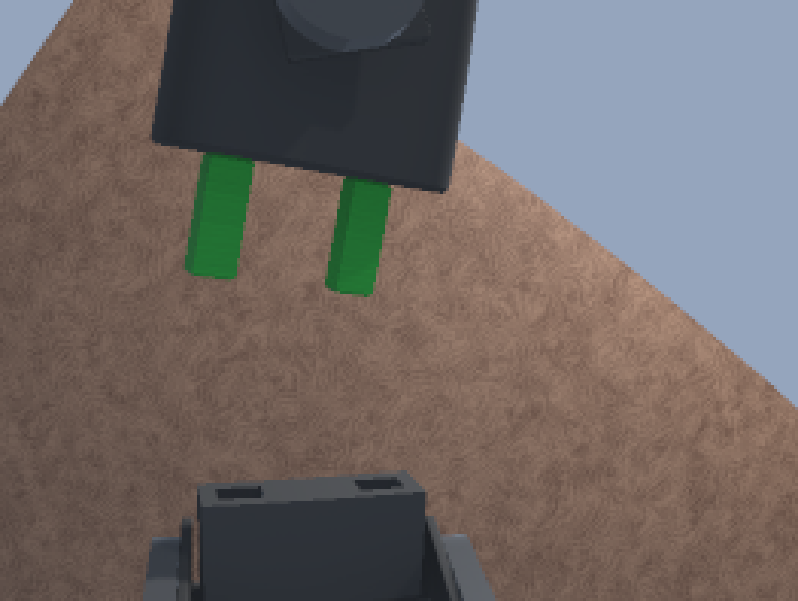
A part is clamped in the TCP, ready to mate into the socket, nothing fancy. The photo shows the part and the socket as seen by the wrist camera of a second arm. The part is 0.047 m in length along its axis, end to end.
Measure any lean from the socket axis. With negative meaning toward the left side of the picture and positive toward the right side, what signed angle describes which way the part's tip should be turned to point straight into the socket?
+11°
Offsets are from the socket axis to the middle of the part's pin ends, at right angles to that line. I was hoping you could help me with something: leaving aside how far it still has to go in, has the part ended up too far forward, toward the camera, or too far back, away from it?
forward
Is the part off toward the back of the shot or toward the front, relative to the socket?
Toward the front
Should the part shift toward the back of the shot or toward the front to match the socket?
Toward the back
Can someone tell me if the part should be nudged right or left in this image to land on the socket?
It should be nudged right.
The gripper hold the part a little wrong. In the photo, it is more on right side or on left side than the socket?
Left side
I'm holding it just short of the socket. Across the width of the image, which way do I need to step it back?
To the right.
